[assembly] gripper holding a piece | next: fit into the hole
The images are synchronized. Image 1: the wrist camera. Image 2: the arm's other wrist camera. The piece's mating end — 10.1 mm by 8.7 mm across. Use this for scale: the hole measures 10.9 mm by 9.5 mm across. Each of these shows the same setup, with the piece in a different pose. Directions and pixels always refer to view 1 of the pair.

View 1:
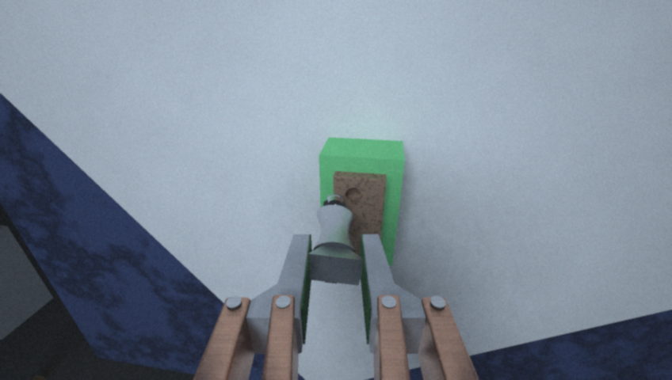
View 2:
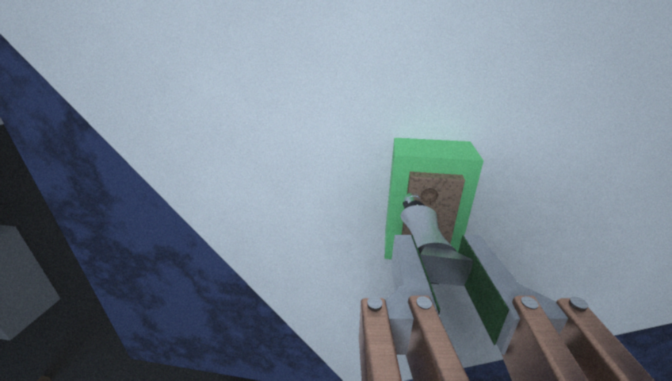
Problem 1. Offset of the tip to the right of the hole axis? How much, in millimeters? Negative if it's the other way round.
-10
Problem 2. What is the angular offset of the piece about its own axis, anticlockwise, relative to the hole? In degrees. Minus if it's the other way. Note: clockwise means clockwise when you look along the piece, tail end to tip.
-8.9
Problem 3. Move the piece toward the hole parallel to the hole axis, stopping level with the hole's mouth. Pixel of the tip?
(335, 195)
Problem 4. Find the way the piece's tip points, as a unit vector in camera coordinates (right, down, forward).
[0.00, -0.48, 0.88]

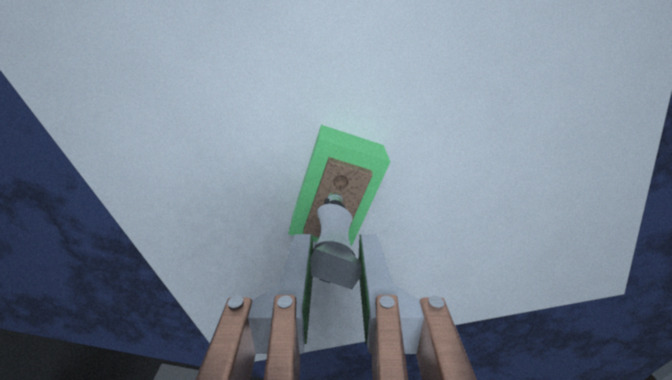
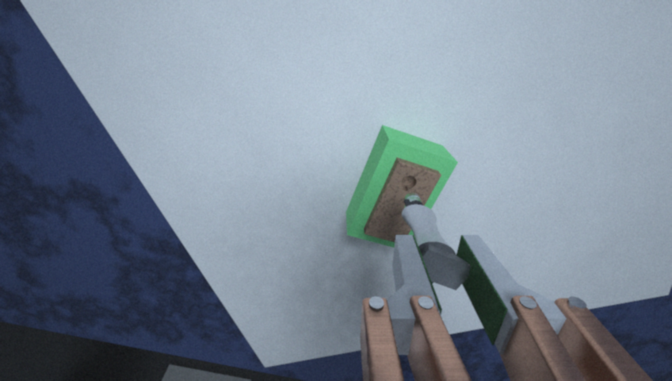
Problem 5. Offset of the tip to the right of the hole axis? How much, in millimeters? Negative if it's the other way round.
-4
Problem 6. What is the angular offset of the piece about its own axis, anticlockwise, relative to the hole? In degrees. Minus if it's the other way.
-6.2
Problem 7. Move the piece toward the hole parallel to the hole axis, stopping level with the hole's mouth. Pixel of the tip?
(335, 180)
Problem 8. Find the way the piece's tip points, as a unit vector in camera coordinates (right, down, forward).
[0.00, -0.48, 0.88]

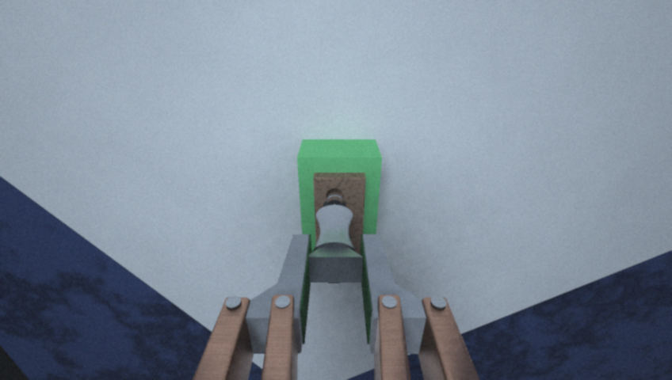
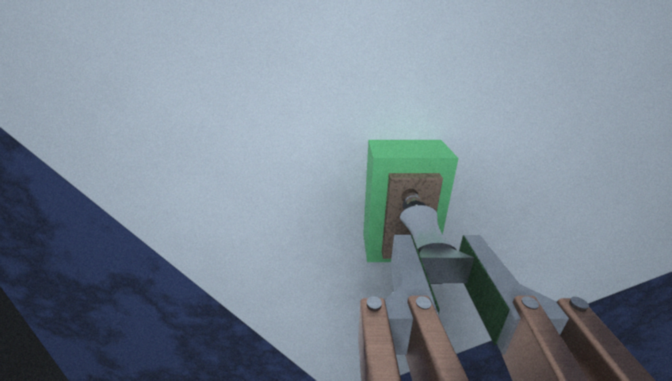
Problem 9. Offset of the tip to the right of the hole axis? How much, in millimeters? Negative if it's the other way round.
0
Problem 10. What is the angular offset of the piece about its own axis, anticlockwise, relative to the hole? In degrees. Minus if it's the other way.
0.0
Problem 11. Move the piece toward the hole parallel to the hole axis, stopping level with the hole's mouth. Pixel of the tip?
(334, 195)
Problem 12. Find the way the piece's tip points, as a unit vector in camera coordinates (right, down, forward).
[0.00, -0.48, 0.88]

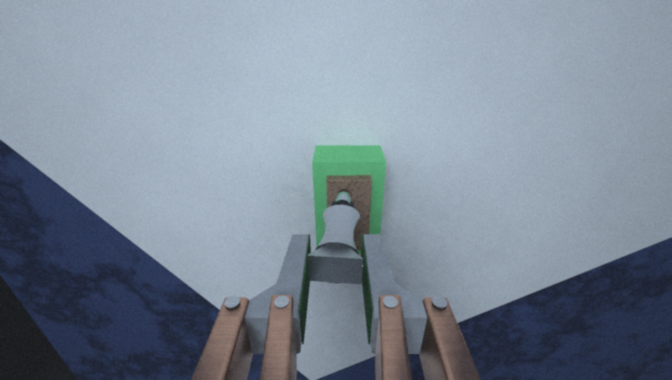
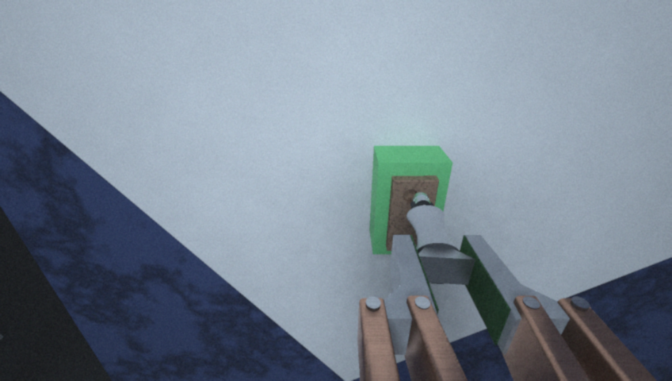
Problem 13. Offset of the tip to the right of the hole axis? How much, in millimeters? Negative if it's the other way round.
-1
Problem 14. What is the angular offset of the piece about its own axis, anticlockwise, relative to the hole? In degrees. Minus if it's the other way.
-0.5
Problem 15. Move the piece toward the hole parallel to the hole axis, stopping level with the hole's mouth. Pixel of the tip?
(343, 178)
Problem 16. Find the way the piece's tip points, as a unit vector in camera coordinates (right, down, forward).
[0.09, -0.48, 0.87]

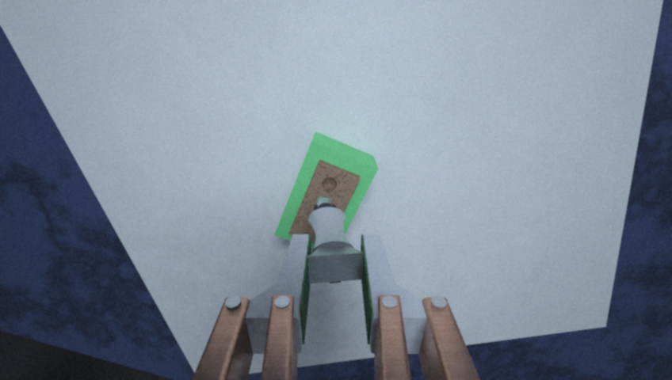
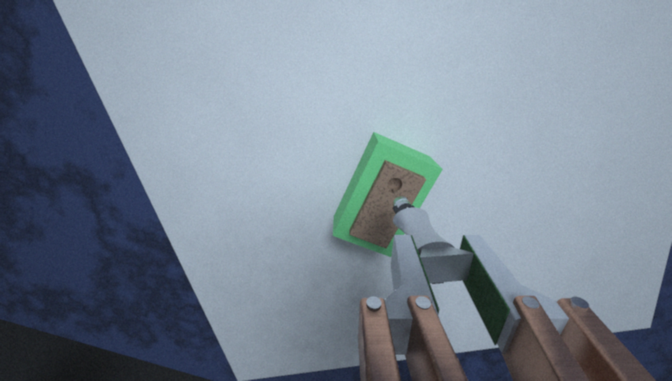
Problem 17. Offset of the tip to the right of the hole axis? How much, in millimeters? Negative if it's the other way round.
-2
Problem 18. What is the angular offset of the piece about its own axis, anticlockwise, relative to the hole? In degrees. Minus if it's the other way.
22.9
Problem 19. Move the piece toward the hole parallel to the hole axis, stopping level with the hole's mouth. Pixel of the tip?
(326, 183)
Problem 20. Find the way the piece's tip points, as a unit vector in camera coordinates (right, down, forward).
[-0.12, -0.43, 0.90]
